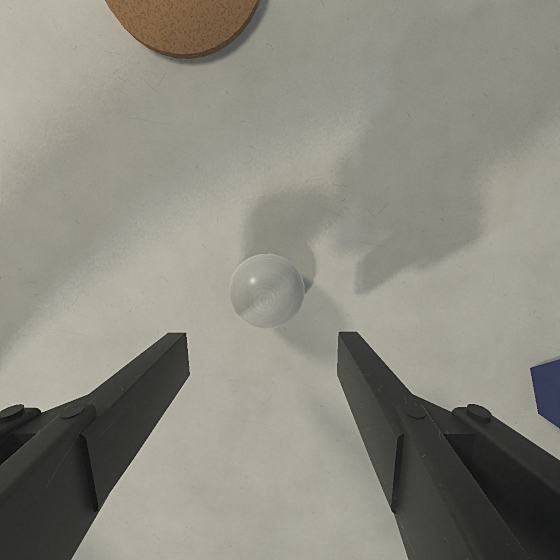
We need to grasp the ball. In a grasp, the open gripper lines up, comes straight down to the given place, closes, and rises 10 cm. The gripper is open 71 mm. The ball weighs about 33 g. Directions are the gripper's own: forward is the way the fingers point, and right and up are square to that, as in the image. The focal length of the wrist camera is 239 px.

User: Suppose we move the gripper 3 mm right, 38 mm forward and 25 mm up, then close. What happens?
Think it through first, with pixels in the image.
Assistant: Open fingertips: (213, 286) and (329, 285)
Their height above the table: 28 mm
Way in: clear.
The fingers overlap it by 19 mm from their tips.
Width at the pads: 45 mm
Once gripped, the pads press on it about 10° from head-on.
Weight: about 33 g
Center of mass: (267, 290), 4 mm horizontally from the middle of where it's gripped
The pads can hold that.
Answer: It's held firmly, and lifts cleanly.

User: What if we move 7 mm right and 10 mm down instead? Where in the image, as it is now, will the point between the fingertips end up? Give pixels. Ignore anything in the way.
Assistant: (278, 373)

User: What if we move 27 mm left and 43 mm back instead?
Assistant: (160, 425)
